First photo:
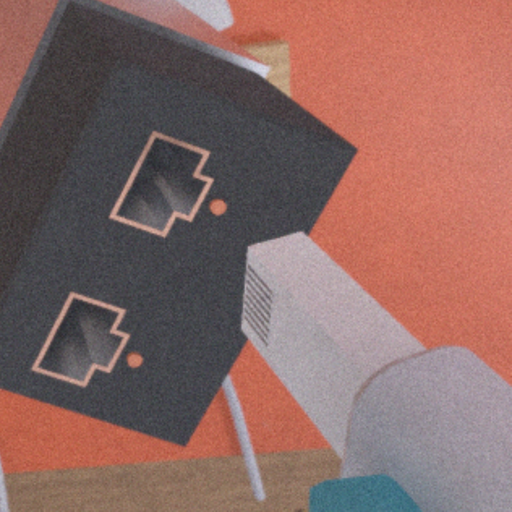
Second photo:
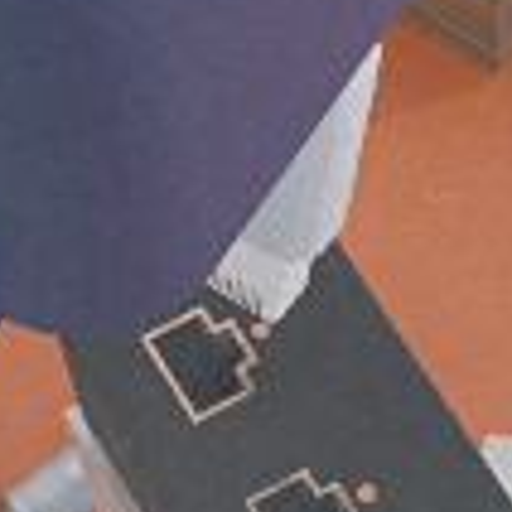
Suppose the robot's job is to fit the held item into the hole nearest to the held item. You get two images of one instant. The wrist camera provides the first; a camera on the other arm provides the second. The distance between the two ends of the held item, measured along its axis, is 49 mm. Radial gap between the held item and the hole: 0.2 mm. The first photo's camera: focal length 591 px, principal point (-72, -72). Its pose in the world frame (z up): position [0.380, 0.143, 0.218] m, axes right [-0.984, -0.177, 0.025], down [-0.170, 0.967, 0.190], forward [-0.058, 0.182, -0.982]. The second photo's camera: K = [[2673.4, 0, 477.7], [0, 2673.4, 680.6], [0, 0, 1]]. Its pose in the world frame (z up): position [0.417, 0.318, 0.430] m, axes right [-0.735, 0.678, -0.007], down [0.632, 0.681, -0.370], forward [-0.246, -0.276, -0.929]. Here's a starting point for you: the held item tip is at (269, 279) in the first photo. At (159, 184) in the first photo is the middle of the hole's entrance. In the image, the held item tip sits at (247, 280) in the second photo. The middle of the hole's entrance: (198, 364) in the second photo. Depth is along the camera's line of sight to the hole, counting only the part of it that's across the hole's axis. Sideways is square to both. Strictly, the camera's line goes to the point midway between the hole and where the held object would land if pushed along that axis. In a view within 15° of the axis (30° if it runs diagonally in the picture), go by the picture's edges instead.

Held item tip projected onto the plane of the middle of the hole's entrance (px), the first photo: (212, 204)
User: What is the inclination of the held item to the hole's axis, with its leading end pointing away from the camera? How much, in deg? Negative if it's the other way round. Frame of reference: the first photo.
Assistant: -10
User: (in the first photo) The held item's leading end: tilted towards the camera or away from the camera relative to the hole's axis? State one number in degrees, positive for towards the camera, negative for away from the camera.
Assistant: 10
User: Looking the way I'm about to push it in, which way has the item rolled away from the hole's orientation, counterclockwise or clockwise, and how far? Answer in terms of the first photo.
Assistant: Counterclockwise, 28°.
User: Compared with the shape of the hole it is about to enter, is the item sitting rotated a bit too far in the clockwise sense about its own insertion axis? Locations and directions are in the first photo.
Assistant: No
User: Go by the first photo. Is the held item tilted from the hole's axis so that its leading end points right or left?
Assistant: Left
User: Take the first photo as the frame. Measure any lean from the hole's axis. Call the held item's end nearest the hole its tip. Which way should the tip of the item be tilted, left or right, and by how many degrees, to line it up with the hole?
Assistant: Right, 5 degrees
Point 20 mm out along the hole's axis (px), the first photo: (244, 313)
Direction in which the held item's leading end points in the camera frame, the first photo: [-0.20, -0.27, 0.94]
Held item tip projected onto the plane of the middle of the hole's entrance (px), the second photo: (256, 334)
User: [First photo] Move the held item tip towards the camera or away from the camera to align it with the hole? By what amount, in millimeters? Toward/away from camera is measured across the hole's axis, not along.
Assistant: 7 mm towards
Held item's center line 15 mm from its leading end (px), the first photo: (400, 425)
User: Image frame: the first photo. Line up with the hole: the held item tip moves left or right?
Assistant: Left
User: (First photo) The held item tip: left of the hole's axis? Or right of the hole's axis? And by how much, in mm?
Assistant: 4 mm right
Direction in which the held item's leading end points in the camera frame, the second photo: [-0.17, 0.44, 0.88]
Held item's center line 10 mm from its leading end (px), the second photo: (256, 228)
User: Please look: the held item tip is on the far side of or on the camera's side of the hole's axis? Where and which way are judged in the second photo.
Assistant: Far side
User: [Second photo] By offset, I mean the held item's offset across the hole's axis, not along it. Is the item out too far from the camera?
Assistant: Yes
